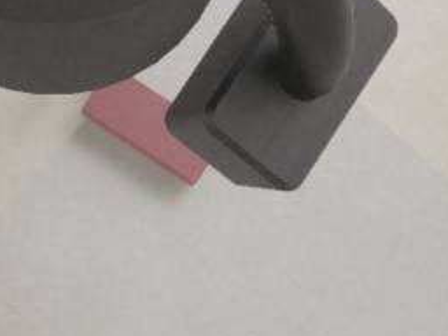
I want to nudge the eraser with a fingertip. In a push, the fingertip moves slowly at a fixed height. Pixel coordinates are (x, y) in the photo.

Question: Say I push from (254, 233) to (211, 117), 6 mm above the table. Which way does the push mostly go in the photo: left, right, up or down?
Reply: up

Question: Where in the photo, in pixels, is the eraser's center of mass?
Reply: (152, 126)

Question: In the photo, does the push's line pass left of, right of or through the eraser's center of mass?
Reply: Right of it

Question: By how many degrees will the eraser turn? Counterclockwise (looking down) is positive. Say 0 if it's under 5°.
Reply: 18
